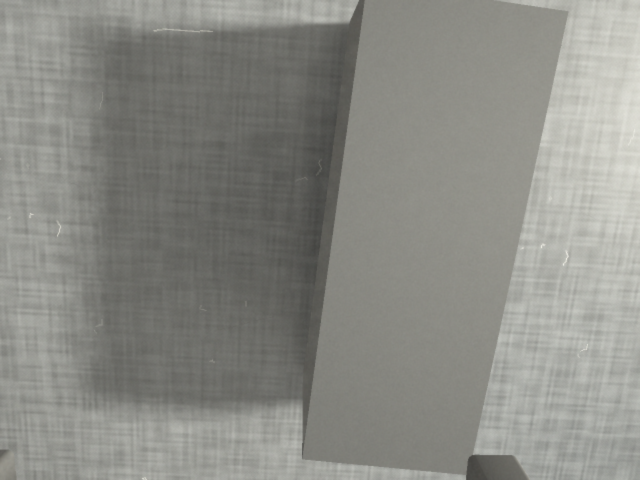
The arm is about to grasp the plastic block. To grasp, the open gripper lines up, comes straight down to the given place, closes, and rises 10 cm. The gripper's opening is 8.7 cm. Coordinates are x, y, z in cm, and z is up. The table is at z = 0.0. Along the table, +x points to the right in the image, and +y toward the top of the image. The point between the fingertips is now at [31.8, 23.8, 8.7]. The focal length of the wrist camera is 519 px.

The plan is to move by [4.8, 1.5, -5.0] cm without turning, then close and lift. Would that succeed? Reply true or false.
true

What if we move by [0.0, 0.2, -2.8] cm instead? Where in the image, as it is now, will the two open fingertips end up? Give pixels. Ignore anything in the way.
[78, 385] and [432, 390]
